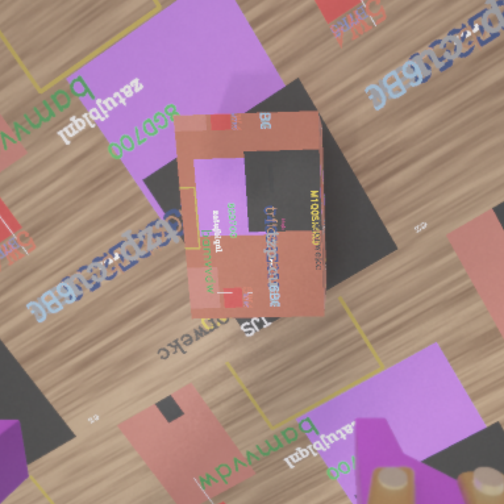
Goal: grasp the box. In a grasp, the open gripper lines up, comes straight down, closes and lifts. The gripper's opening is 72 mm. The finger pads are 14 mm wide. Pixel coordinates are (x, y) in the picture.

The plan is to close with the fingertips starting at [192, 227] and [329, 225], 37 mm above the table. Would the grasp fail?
No.
